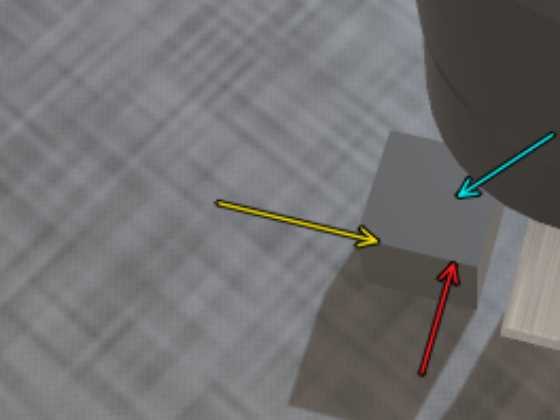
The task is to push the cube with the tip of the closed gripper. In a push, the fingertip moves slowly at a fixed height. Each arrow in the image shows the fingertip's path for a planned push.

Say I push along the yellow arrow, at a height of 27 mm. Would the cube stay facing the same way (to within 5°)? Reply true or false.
false
